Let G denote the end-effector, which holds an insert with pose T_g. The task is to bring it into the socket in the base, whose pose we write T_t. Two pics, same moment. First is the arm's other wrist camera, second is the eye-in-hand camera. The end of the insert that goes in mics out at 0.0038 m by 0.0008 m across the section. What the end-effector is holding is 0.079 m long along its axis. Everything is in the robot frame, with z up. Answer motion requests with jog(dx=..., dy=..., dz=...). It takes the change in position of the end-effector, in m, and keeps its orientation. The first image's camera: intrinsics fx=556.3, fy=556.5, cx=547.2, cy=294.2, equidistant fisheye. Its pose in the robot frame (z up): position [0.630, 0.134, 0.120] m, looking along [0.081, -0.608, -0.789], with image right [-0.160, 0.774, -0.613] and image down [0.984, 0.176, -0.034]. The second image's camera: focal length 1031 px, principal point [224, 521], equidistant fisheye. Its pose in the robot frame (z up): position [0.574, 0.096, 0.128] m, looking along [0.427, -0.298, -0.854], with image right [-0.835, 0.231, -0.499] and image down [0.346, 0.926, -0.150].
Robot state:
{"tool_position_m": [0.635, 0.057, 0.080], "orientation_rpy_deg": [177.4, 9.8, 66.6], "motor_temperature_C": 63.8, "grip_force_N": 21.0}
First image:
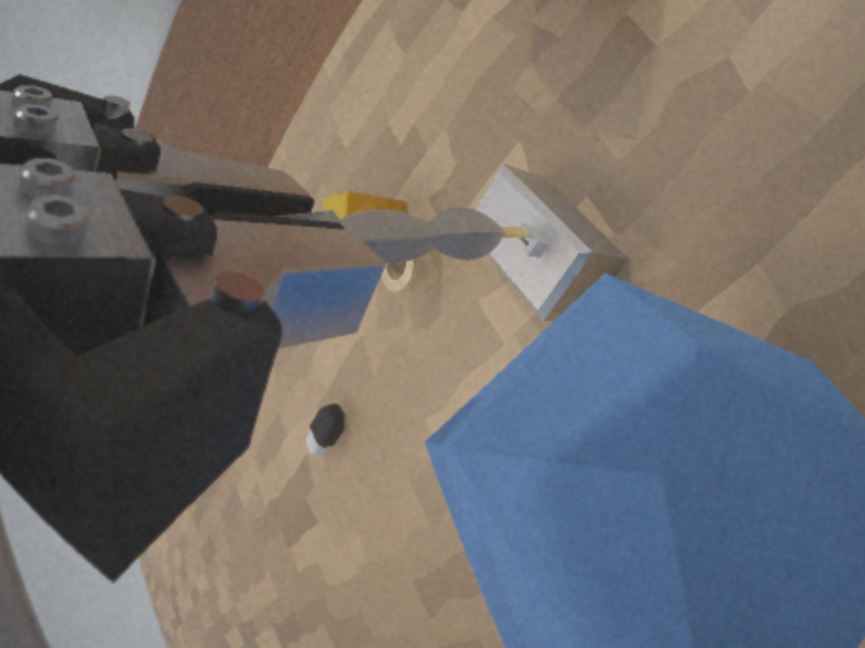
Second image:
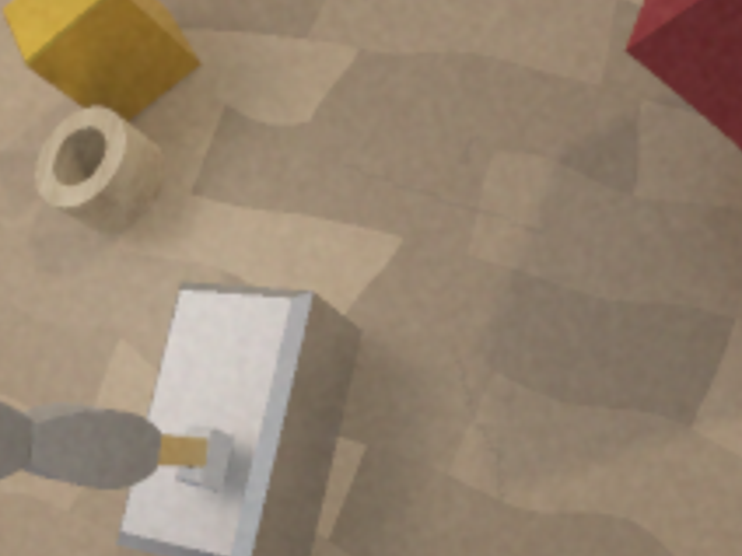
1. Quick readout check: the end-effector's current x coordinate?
0.635 m
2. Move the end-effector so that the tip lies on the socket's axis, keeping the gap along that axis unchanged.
jog(dx=0.002, dy=-0.001, dz=0.000)
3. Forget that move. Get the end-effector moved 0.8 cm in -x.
jog(dx=-0.008, dy=0.000, dz=0.000)
